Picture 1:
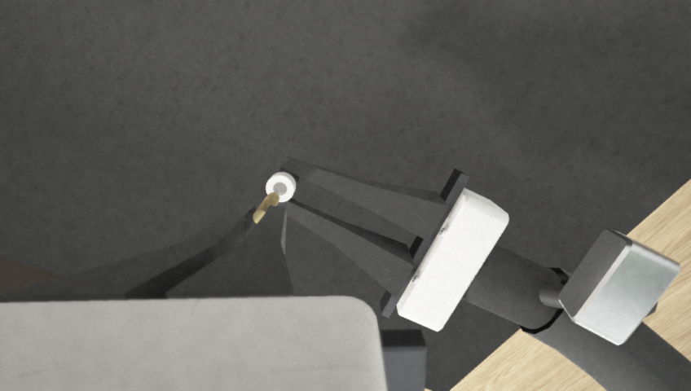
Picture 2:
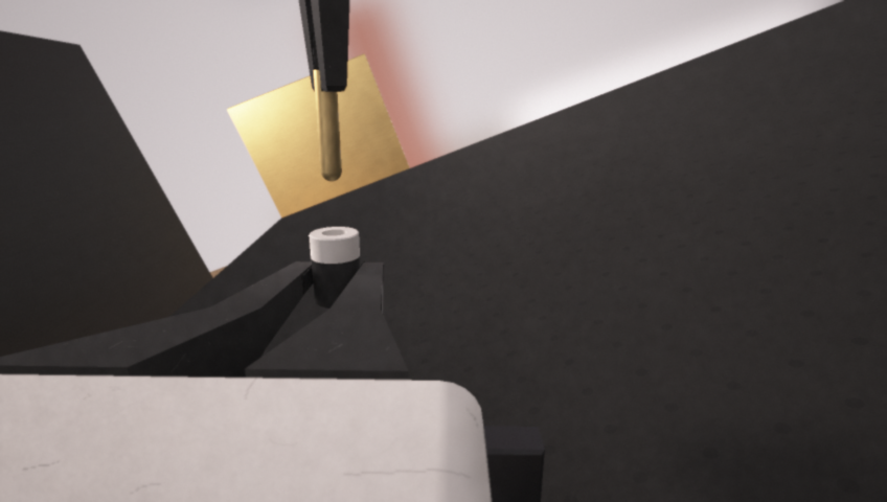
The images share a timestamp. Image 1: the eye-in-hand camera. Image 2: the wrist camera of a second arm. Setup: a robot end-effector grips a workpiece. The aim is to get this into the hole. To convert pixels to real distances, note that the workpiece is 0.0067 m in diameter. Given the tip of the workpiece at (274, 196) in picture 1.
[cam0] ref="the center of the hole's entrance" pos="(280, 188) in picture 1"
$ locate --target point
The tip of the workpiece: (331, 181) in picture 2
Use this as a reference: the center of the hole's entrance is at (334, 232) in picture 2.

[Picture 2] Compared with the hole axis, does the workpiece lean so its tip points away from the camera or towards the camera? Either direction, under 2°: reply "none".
none
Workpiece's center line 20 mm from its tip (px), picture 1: (266, 208)
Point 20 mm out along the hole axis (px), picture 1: (273, 198)
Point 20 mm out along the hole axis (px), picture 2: (330, 171)
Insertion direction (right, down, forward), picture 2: [-0.01, 0.95, 0.30]
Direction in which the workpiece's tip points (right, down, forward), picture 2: [-0.01, 0.95, 0.30]
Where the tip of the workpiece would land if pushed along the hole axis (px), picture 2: (335, 232)
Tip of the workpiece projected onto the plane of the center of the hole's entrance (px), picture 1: (279, 188)

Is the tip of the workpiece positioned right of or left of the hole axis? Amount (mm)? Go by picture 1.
0 mm
